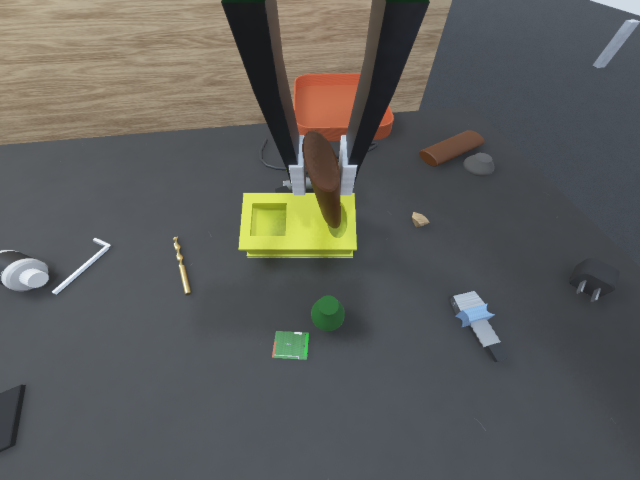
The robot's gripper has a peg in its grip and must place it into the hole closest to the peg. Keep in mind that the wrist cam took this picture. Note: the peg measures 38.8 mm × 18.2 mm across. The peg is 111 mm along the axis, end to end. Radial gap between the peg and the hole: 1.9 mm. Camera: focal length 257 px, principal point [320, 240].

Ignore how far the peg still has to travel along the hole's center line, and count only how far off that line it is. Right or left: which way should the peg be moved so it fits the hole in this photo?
right
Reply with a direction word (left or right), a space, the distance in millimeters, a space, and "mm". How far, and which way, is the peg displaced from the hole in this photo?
left 8.4 mm
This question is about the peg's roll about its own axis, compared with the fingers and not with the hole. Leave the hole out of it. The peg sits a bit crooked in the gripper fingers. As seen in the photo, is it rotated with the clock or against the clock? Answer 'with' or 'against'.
against
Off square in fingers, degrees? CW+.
-18.8°
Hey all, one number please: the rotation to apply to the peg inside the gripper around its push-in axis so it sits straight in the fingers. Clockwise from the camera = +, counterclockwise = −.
18.8°
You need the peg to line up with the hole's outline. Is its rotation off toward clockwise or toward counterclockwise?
It's off toward counterclockwise.
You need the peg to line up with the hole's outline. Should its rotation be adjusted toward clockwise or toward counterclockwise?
It should be adjusted toward clockwise.
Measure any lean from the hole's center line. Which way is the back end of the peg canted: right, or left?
It's canted left.
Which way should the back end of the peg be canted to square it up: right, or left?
It should be canted right.
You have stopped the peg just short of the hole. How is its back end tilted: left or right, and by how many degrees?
Left, 4.0°
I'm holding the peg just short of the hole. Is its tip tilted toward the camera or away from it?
Away from the camera.
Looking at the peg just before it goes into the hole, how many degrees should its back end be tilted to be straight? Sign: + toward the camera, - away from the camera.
-8.4°
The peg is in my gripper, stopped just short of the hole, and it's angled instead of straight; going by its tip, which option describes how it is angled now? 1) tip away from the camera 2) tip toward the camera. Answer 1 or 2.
1
